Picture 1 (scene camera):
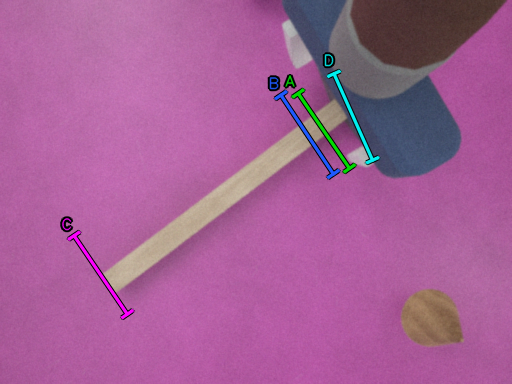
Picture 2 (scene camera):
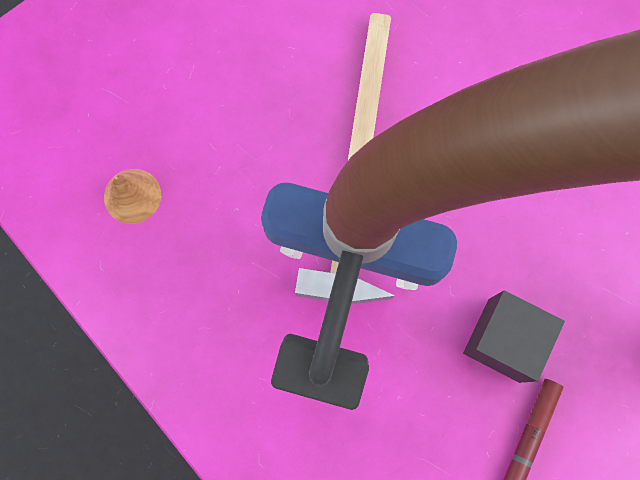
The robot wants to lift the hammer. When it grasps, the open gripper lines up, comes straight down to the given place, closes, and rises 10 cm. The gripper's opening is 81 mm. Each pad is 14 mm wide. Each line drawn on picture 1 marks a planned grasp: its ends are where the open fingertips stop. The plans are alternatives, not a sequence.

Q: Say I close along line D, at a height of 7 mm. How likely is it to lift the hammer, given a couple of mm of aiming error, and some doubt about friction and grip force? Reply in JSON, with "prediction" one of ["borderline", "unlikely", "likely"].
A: {"prediction": "unlikely"}

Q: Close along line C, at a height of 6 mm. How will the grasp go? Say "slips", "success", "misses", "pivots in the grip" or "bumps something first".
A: pivots in the grip

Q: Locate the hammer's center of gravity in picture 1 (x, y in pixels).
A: (331, 119)
